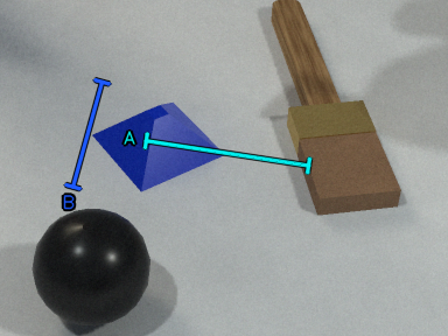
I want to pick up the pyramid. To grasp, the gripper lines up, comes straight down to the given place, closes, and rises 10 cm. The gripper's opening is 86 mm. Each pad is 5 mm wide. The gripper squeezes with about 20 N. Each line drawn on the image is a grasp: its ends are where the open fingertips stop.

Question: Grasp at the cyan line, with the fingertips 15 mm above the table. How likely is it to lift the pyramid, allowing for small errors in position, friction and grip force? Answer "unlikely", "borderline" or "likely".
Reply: unlikely
